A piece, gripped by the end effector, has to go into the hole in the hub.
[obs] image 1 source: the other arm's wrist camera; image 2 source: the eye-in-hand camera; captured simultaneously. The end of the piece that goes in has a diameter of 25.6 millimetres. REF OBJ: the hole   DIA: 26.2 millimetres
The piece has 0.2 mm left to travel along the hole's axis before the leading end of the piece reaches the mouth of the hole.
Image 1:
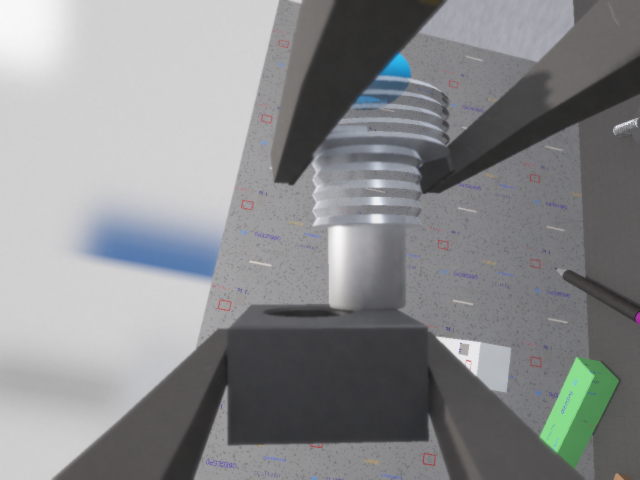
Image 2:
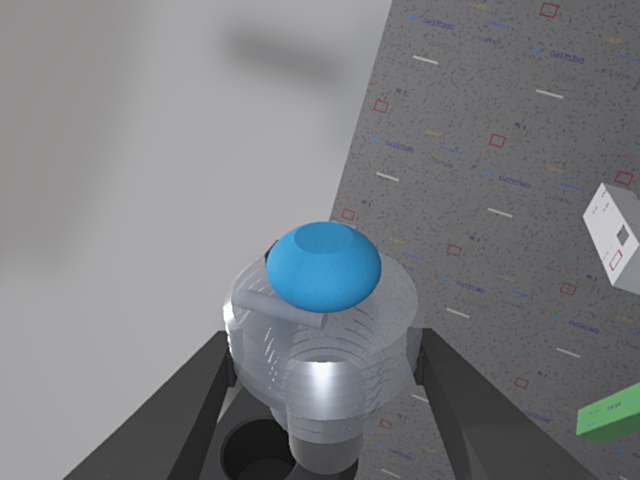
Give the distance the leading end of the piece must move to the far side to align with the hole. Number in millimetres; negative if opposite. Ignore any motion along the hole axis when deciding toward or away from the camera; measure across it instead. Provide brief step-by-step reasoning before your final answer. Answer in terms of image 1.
Image 1: tip at (367, 306), hole at (308, 311)
Image 2: tip at (326, 441), hole at (261, 449)
Let g be the gap along the axis, d the offset away from image 1's camera, and s the offset to the right in image 1
s ≈ 18.7 mm
In image 1 it looks 1.5 mm out along the axis: 0.99 g + 0.12 d - 0.01 s = 1.5
In image 2 it looks 22.6 mm across the axis (right is positive): 0.65 d + 0.76 s = 22.6
Solving: g = 0.1 mm, d = 12.9 mm
Answer: -12.9
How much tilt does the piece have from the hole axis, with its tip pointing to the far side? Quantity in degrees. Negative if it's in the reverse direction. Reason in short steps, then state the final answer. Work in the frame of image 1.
If it were straight, the piece would be seen about 84° from end-on
It's seen about 84° from end-on
Its back end leans 84 - 84 = 0°
Answer: 0
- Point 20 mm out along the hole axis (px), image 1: (308, 246)
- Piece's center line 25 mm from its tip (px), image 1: (366, 231)
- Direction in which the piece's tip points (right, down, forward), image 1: [0.00, 1.00, -0.03]
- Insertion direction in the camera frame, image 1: [0.00, 1.00, -0.03]
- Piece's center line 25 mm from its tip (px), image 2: (325, 395)
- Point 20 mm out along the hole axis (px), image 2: (255, 413)
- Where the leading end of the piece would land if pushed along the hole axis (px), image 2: (326, 441)
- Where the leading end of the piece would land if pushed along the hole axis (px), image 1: (367, 306)
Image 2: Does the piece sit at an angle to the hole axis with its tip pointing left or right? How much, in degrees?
0 degrees
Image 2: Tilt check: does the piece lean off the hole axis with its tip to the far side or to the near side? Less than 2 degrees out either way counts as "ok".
ok
